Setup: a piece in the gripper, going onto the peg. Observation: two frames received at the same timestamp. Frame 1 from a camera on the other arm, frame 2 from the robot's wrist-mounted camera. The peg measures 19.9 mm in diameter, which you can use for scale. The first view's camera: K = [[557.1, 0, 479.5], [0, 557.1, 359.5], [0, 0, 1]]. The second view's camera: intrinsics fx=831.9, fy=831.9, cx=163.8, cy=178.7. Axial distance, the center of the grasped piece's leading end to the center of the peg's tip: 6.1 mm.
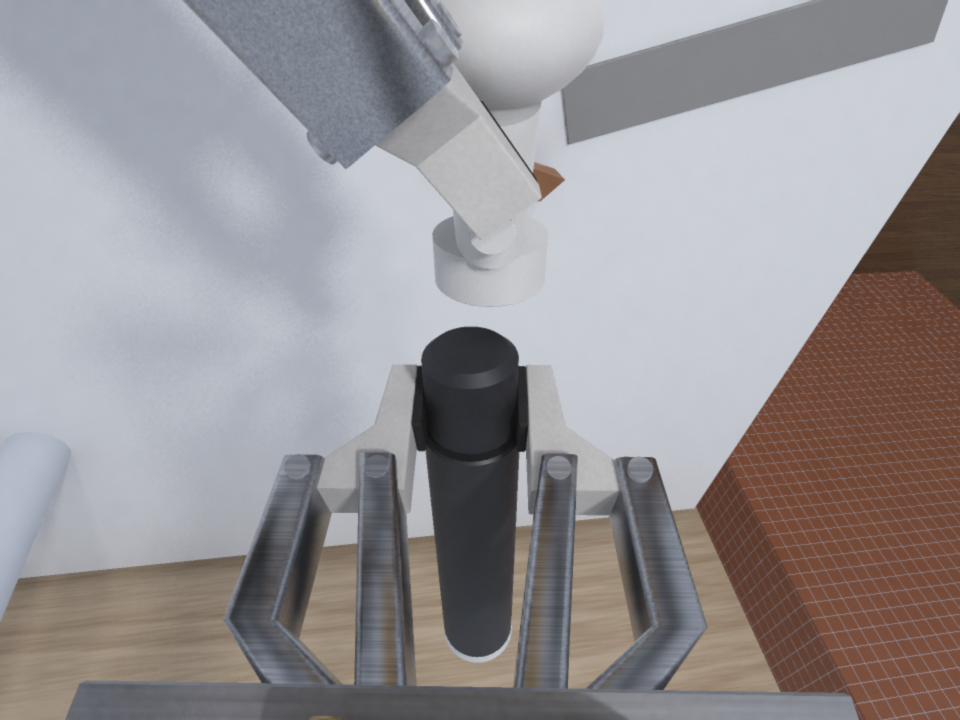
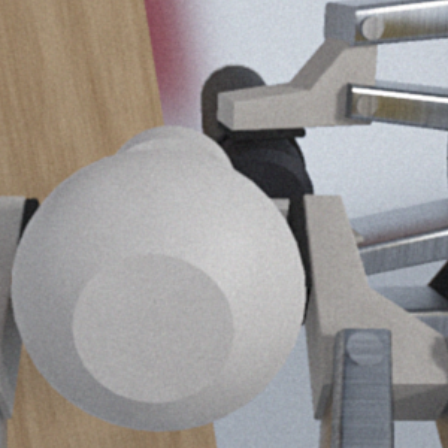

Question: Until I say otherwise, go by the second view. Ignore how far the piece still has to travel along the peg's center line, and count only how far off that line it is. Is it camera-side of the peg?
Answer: Yes.
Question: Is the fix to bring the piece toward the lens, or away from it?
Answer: Away from the lens, 6 mm.
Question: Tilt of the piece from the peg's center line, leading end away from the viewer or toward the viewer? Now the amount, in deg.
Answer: 0.4° away
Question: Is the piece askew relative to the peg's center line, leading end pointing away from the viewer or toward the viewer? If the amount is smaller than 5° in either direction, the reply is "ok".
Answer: ok
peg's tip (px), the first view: (469, 348)
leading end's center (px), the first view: (489, 278)
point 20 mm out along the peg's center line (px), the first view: (467, 260)
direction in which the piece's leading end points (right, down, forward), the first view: [0.01, 0.79, 0.61]
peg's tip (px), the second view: (263, 202)
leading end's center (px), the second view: (170, 190)
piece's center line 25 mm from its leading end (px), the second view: (165, 234)
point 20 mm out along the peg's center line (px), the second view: (273, 237)
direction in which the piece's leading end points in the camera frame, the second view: [0.04, -0.26, 0.96]
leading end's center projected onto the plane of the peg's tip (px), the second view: (171, 181)
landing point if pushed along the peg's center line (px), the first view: (489, 301)
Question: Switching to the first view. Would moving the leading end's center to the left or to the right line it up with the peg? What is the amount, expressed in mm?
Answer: 4 mm left
